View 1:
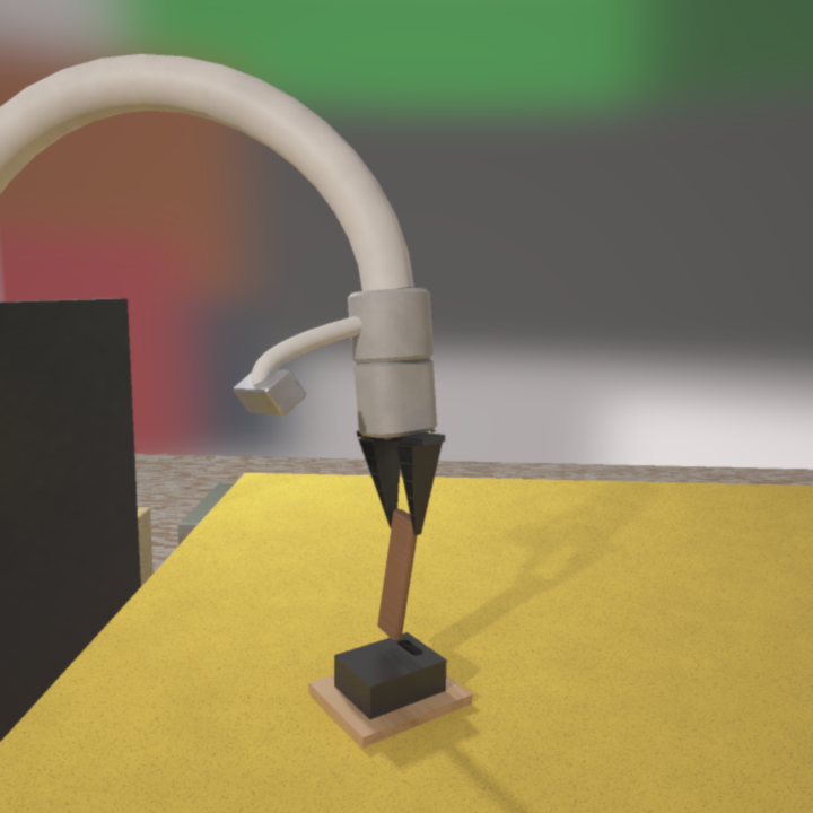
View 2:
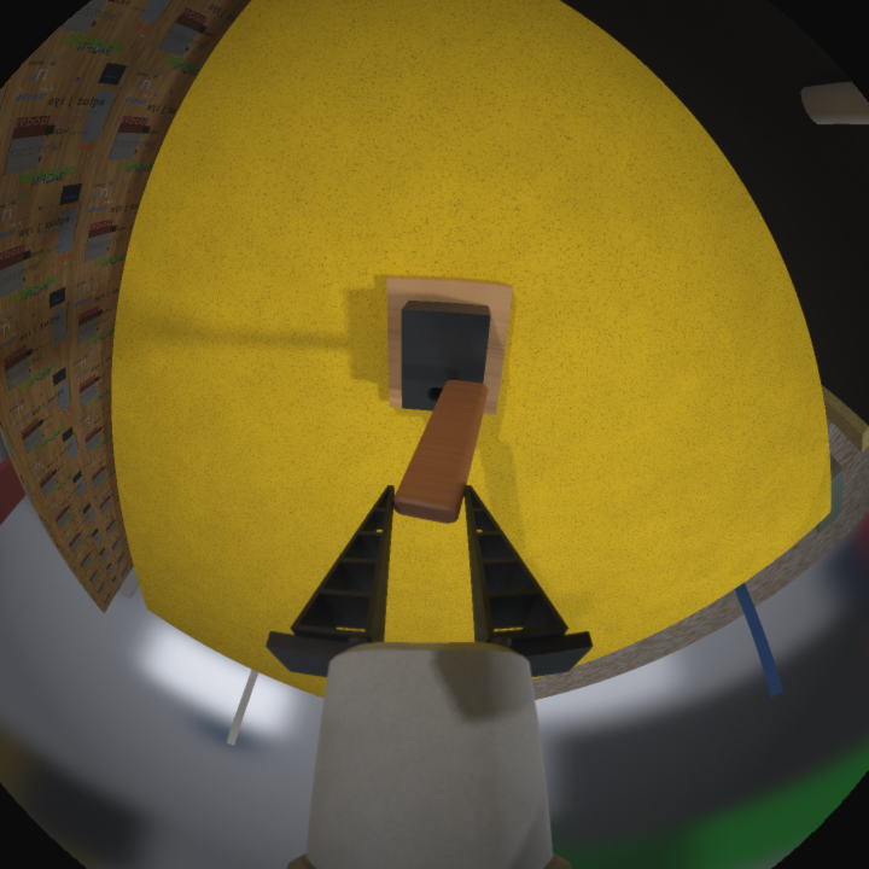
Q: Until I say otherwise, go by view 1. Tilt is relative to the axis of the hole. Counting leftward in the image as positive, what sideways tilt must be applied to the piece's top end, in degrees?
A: 7°
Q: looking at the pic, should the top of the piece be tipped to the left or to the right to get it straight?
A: left
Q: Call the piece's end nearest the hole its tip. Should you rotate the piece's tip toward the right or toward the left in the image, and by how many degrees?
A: Toward the right, 7°
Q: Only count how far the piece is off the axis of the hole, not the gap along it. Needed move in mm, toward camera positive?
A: 2.2 mm
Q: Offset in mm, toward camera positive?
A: -2.2 mm
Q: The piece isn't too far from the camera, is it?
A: Yes, it is.
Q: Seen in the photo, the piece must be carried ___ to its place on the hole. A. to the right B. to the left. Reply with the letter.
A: A
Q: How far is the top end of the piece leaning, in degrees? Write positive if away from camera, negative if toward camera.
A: -5°
